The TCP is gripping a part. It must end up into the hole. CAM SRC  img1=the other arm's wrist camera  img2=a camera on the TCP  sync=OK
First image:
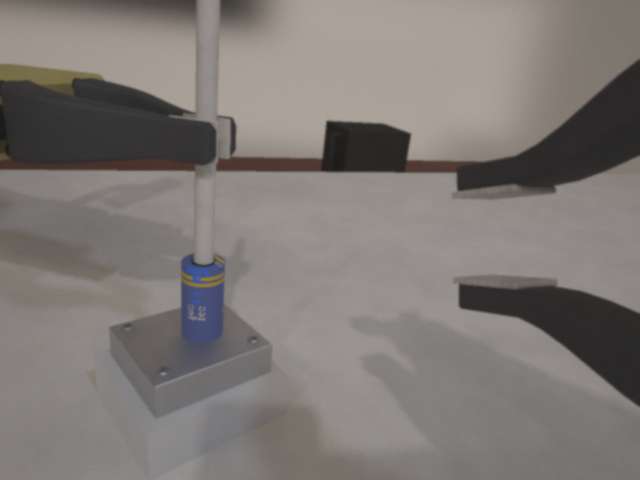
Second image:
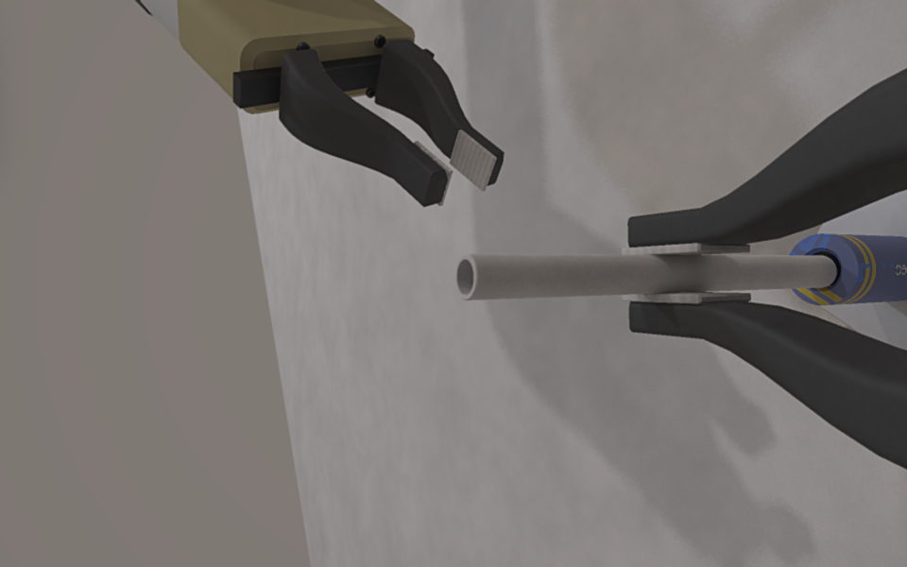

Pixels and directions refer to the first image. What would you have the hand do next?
It's lined up and straight, so push it straight in.
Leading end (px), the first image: (203, 260)
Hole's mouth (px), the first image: (203, 261)
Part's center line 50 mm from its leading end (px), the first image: (206, 127)
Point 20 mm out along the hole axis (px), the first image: (204, 211)
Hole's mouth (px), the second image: (820, 269)
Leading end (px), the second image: (820, 271)
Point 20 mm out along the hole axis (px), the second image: (763, 270)
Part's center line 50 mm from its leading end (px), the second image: (658, 274)
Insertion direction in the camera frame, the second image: [0.88, -0.01, 0.47]
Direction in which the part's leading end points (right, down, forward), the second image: [0.88, -0.01, 0.47]
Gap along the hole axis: 0 mm
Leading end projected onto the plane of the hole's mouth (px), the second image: (820, 271)
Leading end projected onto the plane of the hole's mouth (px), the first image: (203, 260)
